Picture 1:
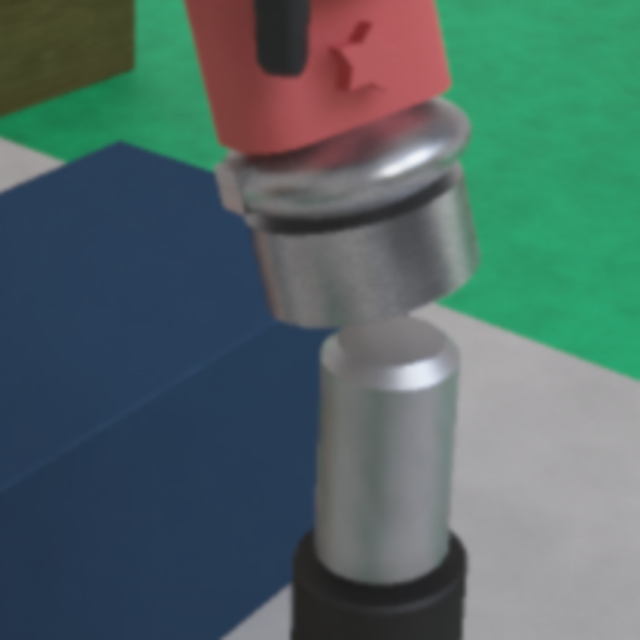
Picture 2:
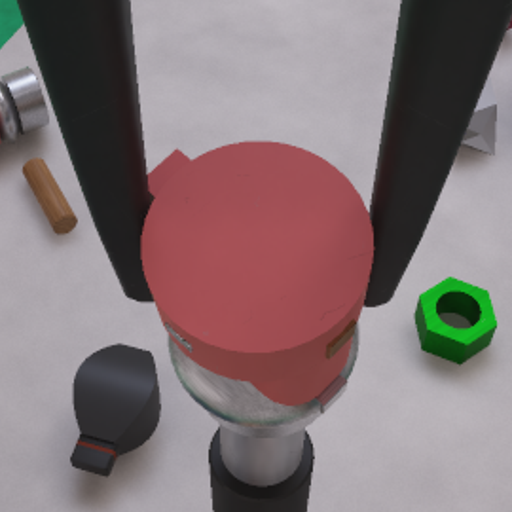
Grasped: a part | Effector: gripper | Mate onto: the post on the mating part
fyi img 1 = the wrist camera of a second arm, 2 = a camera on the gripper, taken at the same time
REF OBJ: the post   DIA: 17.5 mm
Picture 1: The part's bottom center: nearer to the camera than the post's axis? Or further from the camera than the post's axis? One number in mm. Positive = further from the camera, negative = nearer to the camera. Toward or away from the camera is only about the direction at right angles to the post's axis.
0.4
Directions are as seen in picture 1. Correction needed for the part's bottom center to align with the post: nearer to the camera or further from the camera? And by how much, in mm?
nearer, 0.4 mm
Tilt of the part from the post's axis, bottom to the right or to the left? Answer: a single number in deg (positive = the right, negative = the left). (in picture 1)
14
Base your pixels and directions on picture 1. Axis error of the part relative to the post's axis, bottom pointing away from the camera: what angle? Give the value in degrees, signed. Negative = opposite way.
-6
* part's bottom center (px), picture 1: x=374, y=280
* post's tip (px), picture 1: x=392, y=339
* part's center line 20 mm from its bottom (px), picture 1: x=340, y=129
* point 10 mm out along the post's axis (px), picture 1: x=395, y=268
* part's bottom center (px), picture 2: x=265, y=364
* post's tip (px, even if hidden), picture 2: x=263, y=375
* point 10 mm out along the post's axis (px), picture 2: x=264, y=346
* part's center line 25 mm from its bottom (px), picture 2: x=262, y=317
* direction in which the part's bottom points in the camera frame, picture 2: [0.00, 0.22, 0.98]
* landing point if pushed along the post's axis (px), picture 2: x=264, y=387
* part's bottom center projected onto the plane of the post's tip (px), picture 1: x=371, y=337
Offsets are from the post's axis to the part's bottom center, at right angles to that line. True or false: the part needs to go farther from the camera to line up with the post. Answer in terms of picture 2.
True
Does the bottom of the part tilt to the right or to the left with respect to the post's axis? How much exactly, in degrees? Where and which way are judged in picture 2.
right, 2 degrees
